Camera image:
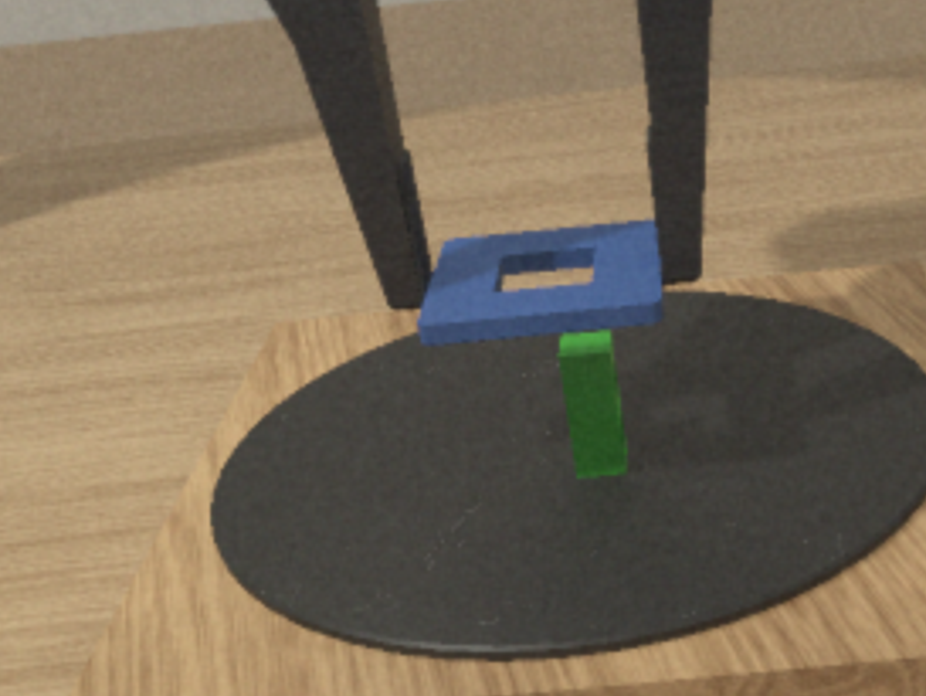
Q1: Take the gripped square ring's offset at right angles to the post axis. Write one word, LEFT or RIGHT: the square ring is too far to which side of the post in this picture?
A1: LEFT
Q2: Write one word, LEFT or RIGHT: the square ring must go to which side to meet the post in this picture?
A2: RIGHT
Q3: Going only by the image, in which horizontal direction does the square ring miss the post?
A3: Leftward
